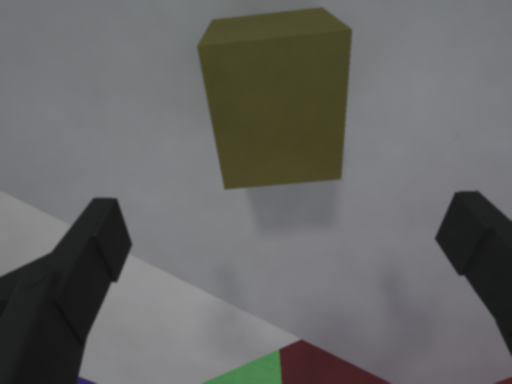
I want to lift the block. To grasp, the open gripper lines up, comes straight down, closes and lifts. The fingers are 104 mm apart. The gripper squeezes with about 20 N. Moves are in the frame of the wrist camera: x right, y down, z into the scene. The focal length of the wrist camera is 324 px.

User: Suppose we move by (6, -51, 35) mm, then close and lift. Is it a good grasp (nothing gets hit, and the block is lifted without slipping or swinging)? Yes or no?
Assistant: Yes
